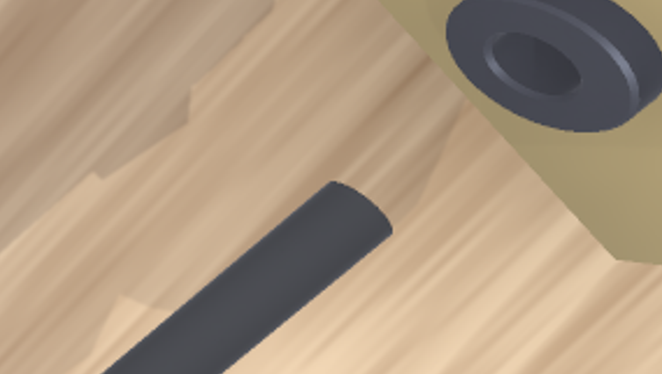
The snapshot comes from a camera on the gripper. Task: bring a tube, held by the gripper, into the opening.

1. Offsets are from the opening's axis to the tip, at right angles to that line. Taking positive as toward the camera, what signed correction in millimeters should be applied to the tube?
+1 mm

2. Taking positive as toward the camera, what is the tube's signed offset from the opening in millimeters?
-1 mm

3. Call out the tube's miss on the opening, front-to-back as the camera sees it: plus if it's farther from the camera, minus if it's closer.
+1 mm
